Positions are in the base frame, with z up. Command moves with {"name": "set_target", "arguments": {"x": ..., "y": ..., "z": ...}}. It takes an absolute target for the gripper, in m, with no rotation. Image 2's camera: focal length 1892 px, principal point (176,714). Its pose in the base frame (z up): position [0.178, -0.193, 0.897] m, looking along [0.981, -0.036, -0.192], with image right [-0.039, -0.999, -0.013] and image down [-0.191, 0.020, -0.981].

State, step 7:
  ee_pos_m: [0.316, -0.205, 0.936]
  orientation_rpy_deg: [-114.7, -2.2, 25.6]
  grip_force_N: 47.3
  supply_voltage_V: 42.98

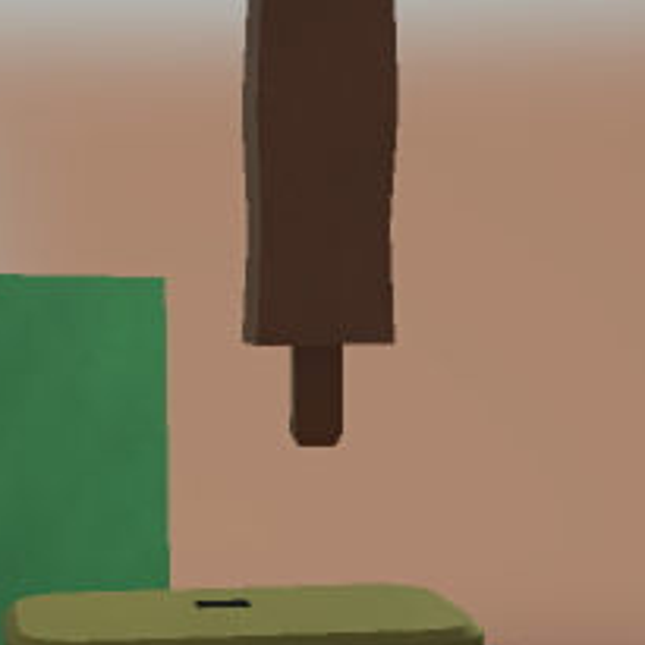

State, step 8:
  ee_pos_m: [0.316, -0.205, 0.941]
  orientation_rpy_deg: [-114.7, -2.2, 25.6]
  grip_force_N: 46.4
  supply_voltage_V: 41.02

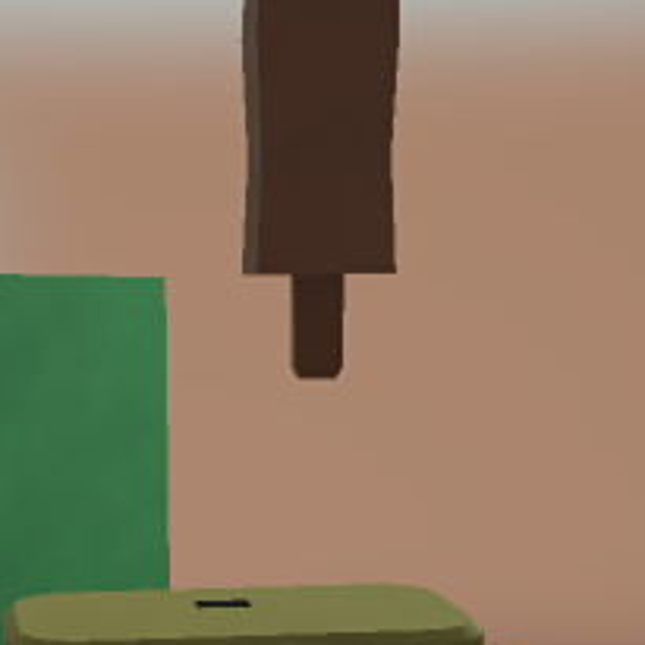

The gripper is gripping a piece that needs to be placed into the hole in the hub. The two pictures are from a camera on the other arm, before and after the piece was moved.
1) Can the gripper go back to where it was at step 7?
{"name": "set_target", "arguments": {"x": 0.316, "y": -0.205, "z": 0.936}}
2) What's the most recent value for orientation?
[-114.7, -2.2, 25.6]
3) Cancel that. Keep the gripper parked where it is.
{"name": "set_target", "arguments": {"x": 0.316, "y": -0.205, "z": 0.941}}
